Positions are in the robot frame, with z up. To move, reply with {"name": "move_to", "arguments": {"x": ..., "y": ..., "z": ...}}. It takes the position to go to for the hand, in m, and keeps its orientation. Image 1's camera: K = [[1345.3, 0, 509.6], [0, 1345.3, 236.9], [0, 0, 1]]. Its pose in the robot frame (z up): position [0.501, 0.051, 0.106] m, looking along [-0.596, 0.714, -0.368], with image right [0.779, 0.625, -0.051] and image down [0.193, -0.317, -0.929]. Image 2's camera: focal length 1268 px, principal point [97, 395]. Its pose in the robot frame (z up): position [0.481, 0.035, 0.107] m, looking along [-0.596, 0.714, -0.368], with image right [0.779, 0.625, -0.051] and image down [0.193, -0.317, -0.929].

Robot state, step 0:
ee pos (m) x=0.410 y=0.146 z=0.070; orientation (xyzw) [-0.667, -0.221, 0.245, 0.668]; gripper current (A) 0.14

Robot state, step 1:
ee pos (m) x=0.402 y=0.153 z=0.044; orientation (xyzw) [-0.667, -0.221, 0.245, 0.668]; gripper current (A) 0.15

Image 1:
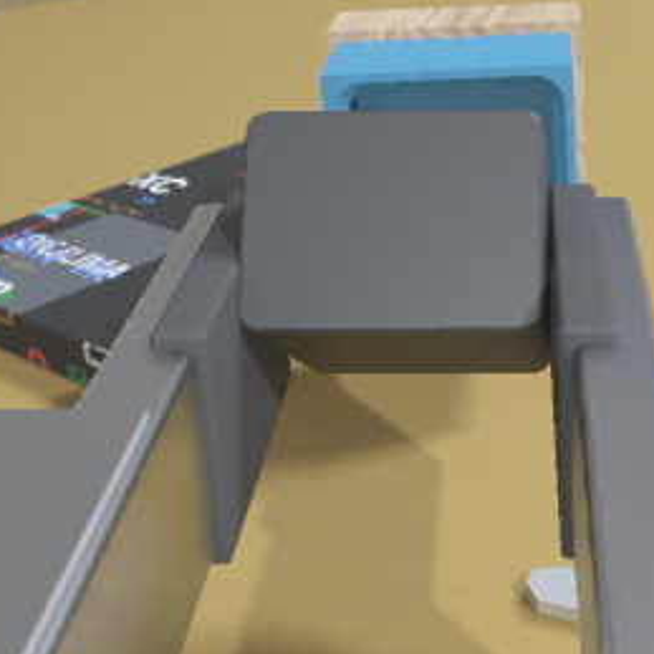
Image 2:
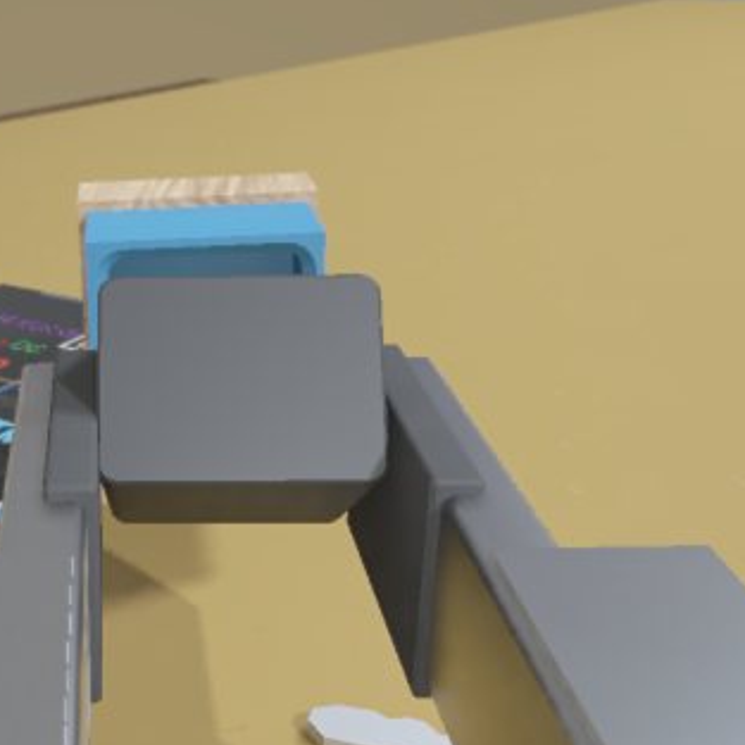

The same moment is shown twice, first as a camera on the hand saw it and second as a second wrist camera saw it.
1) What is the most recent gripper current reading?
0.15 A
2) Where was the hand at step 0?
x=0.410 y=0.146 z=0.070
